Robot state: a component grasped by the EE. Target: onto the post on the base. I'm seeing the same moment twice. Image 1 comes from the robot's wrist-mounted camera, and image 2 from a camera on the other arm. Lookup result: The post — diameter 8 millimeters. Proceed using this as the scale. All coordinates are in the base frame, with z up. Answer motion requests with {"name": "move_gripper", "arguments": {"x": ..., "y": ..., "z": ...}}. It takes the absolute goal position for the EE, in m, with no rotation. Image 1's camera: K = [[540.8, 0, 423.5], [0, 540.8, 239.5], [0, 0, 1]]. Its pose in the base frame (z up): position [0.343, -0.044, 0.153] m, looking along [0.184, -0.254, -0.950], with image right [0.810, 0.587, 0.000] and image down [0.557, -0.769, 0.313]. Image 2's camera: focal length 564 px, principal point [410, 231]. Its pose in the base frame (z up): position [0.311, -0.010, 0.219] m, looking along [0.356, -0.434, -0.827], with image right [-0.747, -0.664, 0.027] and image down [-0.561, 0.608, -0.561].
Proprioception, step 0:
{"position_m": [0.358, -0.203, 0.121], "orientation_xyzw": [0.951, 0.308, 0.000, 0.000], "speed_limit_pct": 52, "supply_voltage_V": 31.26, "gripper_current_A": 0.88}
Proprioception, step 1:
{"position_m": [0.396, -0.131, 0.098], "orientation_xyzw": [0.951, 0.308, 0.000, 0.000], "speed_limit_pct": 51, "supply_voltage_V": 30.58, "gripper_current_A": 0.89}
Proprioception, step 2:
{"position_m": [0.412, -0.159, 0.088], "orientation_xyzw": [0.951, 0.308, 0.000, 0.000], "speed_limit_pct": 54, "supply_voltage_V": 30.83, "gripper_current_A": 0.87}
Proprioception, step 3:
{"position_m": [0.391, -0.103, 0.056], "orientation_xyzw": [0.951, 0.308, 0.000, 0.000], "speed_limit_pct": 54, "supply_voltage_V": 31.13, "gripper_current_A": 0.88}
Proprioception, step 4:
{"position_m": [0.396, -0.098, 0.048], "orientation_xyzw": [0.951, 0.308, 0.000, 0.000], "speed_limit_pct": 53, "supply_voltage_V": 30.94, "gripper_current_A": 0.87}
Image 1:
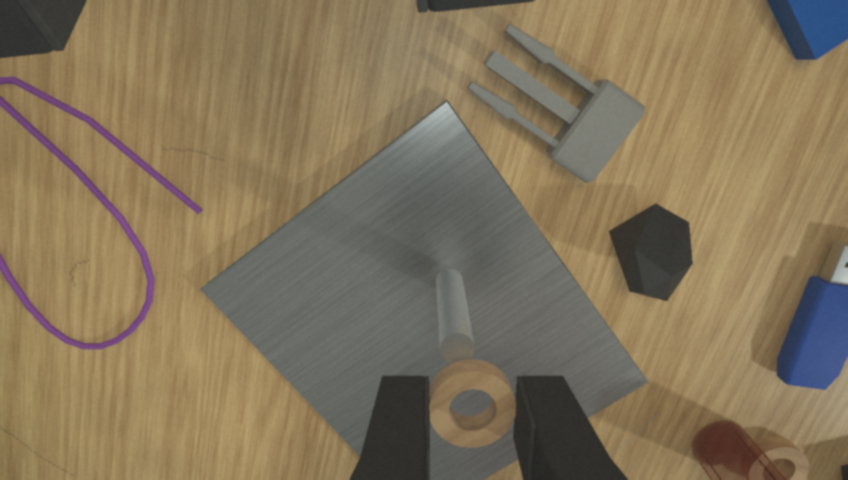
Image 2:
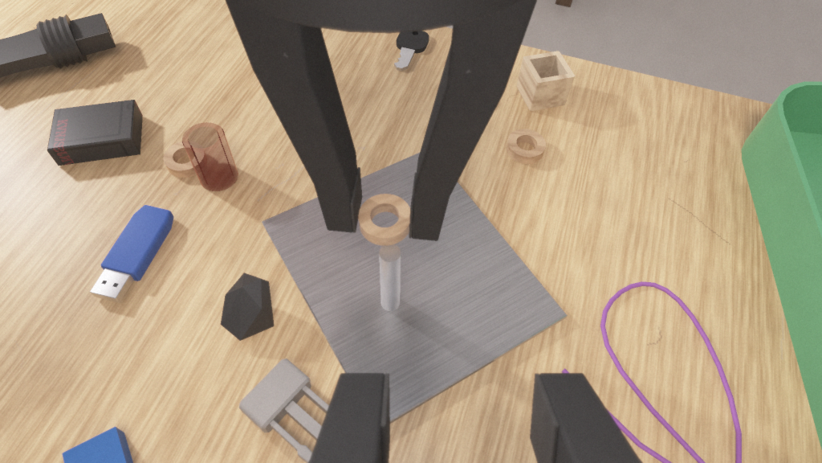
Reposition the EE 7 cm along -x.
{"name": "move_gripper", "arguments": {"x": 0.326, "y": -0.098, "z": 0.048}}
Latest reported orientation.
[0.951, 0.308, 0.000, 0.000]
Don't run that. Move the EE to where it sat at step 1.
{"name": "move_gripper", "arguments": {"x": 0.396, "y": -0.131, "z": 0.098}}
